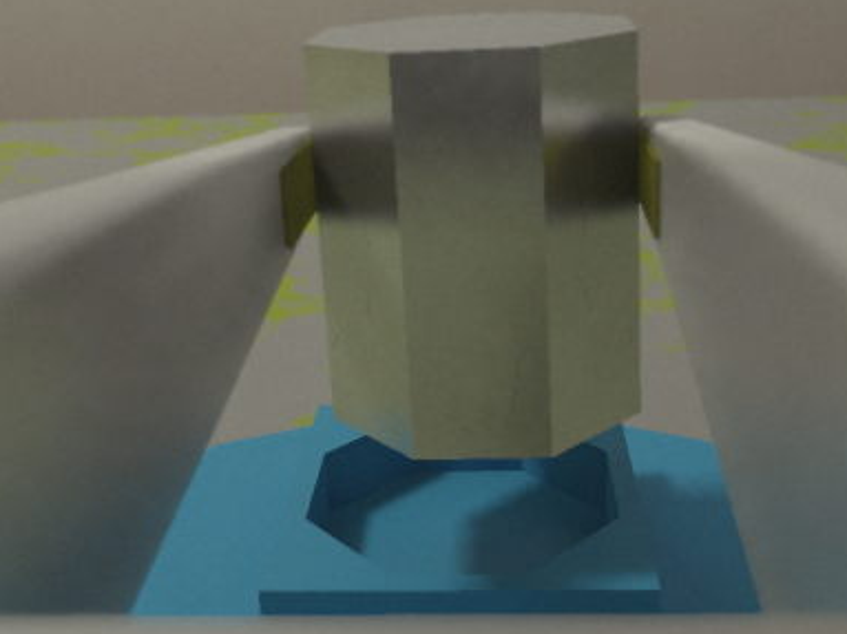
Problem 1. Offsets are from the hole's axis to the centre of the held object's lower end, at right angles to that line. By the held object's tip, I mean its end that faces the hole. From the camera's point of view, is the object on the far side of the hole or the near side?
The near side
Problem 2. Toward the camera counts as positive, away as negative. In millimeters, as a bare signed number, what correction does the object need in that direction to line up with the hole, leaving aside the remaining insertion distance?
-1
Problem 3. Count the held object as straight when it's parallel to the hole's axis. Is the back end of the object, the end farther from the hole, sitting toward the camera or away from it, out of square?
Away from it
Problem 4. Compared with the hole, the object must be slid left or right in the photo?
Left
